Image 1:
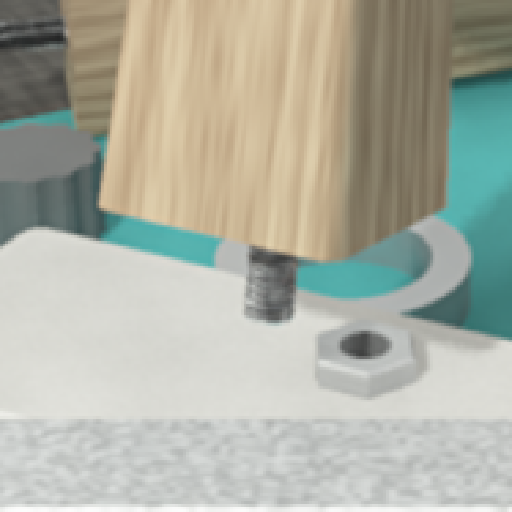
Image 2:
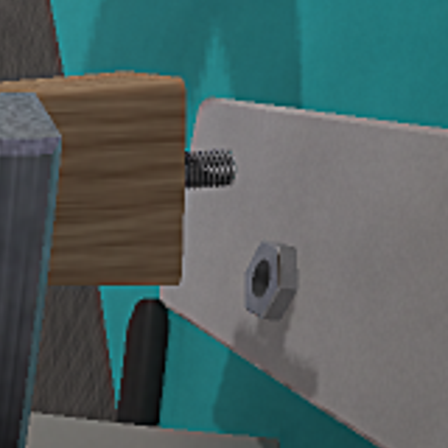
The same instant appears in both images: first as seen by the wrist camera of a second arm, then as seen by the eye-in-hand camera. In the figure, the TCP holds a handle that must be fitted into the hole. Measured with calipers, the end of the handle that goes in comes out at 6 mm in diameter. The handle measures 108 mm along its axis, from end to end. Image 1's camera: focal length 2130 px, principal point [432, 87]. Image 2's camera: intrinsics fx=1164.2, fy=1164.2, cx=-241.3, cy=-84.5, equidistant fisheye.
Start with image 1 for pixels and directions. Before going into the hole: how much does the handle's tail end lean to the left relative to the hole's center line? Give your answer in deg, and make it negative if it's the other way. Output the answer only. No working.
-6
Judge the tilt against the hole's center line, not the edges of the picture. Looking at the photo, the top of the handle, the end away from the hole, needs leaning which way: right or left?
left
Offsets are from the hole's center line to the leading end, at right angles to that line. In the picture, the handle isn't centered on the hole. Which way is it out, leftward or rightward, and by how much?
Leftward, 11.4 mm
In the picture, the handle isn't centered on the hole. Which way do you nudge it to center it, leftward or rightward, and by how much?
Rightward, 11.4 mm
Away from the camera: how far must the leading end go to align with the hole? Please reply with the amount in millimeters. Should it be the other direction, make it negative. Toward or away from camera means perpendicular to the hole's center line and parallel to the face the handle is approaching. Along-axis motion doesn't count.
+13.3
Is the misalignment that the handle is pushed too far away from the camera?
No
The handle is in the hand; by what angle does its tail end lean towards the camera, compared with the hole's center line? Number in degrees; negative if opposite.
-10
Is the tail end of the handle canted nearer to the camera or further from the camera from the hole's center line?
Further
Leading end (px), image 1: [268, 317]
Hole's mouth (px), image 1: [365, 345]
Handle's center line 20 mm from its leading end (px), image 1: [282, 148]
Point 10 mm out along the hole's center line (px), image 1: [364, 273]
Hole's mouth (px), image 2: [261, 278]
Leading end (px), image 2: [229, 167]
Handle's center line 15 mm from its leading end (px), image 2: [140, 172]
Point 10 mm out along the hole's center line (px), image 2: [207, 271]
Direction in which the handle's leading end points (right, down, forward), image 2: [1.00, 0.00, 0.00]
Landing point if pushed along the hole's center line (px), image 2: [293, 178]
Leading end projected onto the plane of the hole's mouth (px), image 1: [270, 405]
